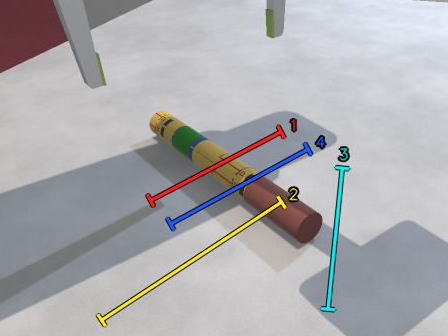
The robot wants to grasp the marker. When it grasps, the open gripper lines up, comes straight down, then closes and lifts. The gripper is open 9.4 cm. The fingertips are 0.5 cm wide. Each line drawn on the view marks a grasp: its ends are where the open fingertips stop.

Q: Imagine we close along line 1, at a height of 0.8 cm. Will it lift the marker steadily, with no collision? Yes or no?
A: Yes
